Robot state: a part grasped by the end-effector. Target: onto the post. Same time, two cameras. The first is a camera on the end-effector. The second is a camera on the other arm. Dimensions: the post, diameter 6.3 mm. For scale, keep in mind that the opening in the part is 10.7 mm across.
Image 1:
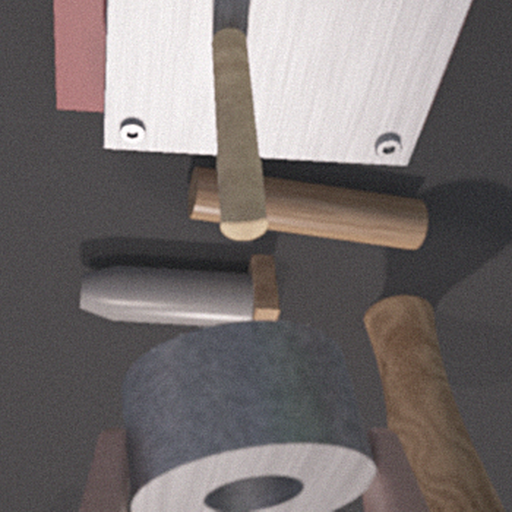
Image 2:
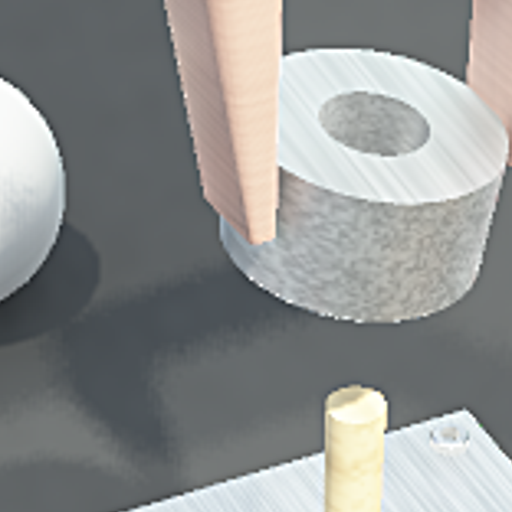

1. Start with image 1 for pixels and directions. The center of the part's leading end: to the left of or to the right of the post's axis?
Left

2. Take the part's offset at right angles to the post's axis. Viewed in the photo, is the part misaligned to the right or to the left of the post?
Left

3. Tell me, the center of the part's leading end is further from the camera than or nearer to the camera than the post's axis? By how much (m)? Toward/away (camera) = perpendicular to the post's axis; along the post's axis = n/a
0.0015 m further

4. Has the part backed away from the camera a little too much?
Yes

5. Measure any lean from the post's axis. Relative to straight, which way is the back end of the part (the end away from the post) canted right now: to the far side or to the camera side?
Far side

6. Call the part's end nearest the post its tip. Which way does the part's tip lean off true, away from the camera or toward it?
Toward
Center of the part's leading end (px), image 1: (232,376)
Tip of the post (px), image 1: (243,224)
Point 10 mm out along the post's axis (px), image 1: (248,285)
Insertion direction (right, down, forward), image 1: [0.01, -0.69, 0.72]
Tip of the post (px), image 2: (355,405)
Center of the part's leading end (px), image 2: (349,243)
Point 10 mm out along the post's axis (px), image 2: (358,326)
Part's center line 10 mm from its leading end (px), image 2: (367,155)
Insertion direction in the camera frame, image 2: [0.00, 0.67, 0.74]
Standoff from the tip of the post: 0.0218 m
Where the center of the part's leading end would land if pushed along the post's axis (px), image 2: (343,421)
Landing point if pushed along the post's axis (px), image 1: (223,233)

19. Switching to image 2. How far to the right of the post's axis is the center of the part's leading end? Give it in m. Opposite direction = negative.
-0.0013

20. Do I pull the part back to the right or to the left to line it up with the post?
right
